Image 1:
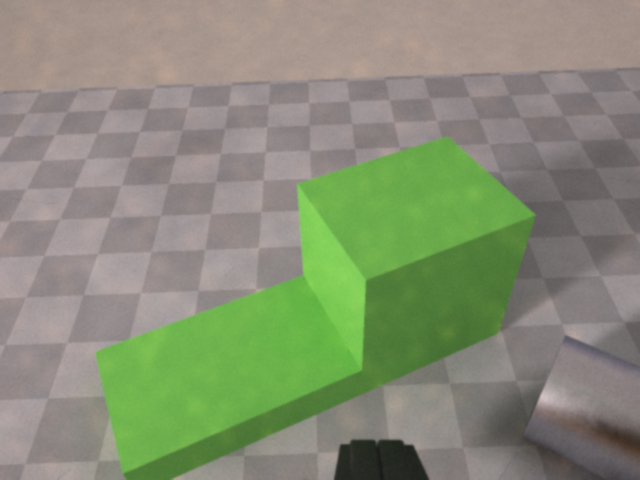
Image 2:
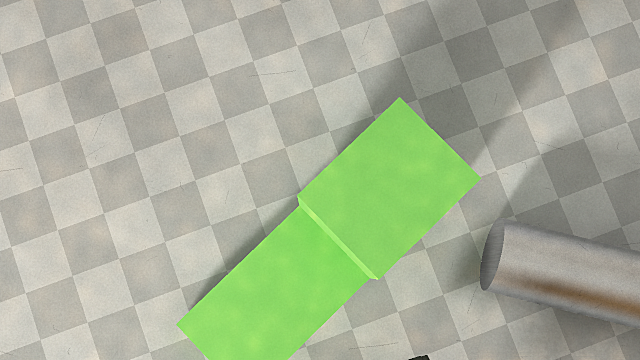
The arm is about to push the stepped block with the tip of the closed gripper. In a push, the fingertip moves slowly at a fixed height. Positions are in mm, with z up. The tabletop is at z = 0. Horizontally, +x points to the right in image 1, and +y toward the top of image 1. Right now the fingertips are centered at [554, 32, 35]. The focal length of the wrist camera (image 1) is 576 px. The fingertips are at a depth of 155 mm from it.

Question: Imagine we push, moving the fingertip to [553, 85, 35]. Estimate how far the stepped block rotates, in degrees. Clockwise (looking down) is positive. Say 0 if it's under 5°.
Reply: 0
